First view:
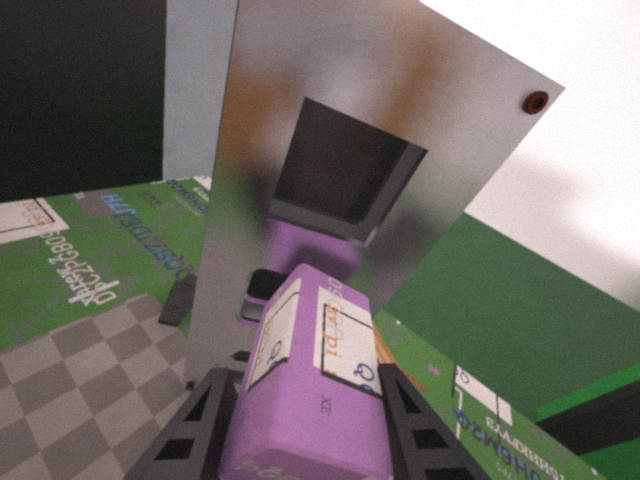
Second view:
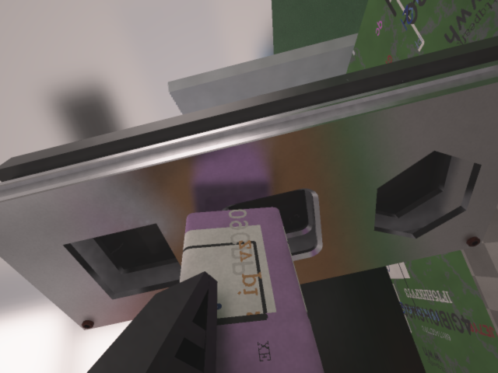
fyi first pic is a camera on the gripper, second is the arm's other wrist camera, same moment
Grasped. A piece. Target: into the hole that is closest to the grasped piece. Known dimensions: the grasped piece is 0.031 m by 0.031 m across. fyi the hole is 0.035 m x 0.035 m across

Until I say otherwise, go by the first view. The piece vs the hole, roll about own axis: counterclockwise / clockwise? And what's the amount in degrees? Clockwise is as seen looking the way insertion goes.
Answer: Clockwise, 12°
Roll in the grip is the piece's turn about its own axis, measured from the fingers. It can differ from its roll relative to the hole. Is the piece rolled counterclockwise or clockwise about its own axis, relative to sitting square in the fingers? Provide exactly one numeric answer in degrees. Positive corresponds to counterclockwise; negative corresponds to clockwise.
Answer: -32
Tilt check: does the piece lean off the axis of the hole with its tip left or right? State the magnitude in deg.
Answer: Right, 5°
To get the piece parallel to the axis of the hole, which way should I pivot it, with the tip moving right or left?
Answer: Left
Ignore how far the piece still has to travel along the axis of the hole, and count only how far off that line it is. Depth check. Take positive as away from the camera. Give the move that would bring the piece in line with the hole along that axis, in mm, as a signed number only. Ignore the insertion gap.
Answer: +11.3
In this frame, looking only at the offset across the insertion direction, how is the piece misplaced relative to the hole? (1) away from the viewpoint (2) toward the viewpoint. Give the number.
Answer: 2
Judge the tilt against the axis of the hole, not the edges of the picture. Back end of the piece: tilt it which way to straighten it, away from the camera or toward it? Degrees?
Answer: Away from the camera, 2°
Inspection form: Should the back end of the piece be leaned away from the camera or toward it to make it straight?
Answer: The back end should be leaned 2° away from the camera.
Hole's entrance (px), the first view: (284, 306)
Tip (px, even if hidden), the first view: (314, 302)
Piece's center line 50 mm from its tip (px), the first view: (300, 466)
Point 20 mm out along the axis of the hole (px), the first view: (280, 349)
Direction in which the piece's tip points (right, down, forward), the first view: [0.07, -0.57, 0.82]
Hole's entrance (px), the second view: (274, 233)
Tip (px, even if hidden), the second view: (234, 238)
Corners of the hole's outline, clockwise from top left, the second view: (220, 210), (313, 189), (319, 252), (242, 269)
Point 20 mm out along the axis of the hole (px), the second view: (284, 274)
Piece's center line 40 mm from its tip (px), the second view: (244, 363)
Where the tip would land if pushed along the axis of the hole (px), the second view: (233, 226)
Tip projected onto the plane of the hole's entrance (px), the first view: (314, 289)
